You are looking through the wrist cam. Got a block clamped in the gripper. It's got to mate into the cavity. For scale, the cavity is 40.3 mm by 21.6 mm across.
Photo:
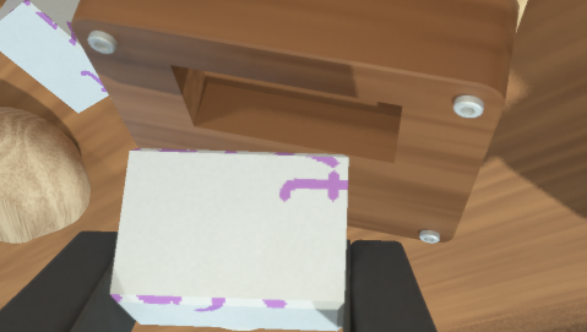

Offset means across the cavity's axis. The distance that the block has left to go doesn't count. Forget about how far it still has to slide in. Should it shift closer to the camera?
No
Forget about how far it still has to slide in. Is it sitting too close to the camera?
Yes
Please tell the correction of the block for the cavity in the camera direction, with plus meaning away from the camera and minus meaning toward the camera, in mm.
+3 mm
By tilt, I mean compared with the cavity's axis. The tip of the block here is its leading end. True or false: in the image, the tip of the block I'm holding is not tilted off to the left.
False
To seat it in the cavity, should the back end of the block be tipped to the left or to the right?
left
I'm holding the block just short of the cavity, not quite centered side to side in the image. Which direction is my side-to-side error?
Leftward.
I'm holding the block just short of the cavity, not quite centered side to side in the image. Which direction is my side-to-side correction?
Rightward.
